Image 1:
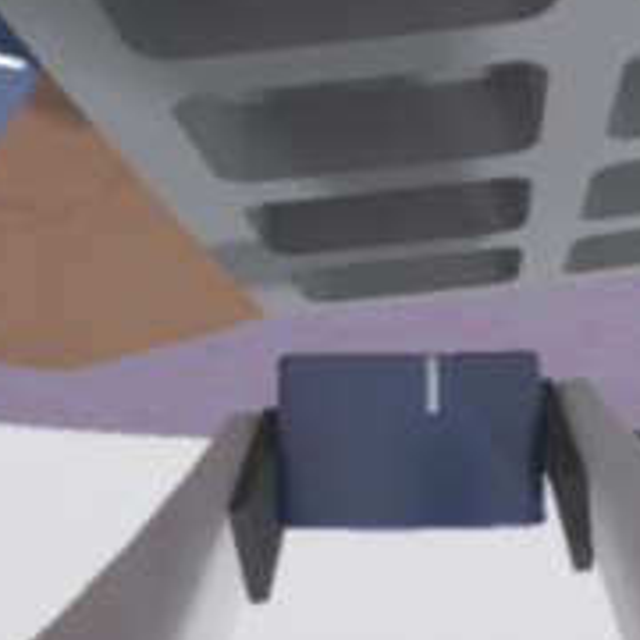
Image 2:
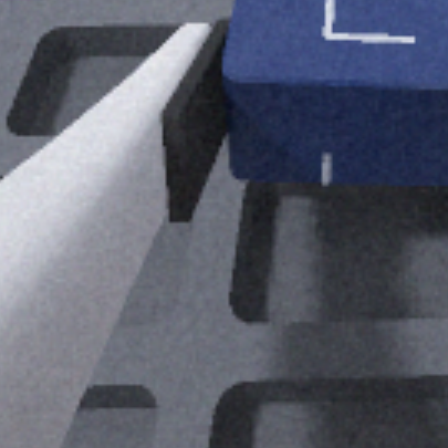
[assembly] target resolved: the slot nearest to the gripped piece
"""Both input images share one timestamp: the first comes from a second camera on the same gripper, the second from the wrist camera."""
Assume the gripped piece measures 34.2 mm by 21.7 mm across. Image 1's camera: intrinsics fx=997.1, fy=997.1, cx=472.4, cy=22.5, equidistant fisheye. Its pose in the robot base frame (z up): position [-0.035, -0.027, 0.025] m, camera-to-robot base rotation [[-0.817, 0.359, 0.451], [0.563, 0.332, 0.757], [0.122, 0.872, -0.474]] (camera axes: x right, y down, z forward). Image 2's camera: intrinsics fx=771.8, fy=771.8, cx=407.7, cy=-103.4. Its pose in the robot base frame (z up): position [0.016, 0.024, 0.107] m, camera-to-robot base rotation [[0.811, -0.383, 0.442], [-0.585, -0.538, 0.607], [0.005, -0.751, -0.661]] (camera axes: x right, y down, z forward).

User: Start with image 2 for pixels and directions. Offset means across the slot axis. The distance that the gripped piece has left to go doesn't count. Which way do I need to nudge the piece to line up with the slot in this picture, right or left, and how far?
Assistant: Left, 1 mm
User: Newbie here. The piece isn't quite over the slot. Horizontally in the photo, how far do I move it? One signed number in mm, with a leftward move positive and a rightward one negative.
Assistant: +1 mm
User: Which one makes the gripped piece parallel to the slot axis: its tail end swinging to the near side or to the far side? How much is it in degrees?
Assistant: Near side, 3°
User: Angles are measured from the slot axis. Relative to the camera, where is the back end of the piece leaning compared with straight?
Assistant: Away from the camera
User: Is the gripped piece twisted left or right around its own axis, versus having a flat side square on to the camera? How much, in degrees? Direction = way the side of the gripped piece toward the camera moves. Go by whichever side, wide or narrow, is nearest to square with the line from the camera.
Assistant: Right, 2°
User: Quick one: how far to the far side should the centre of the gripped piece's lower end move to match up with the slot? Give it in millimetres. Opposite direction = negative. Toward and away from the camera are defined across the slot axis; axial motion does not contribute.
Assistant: -10
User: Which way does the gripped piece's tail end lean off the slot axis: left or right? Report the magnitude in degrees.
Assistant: Right, 6°
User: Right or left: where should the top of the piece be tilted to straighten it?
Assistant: left
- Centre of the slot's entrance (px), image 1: [392, 220]
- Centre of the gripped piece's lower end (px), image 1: [411, 361]
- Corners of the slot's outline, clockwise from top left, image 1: [236, 205], [535, 173], [526, 230], [274, 257]
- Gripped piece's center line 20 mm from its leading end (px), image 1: [414, 504]
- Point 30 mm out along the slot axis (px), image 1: [416, 443]
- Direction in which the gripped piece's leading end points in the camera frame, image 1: [-0.03, -0.91, 0.42]
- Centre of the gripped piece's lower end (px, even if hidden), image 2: [349, 122]
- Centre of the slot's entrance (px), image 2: [353, 238]
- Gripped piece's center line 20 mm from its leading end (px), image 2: [357, 34]
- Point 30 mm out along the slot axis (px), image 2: [344, 135]
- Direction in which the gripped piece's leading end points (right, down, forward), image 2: [-0.10, 0.79, 0.61]
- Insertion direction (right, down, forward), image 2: [-0.01, 0.75, 0.66]
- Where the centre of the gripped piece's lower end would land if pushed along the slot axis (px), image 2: [354, 180]
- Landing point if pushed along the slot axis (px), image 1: [399, 240]
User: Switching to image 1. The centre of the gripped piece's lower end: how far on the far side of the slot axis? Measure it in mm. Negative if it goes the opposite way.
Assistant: 10
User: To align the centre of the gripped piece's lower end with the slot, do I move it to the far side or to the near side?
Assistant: Near side
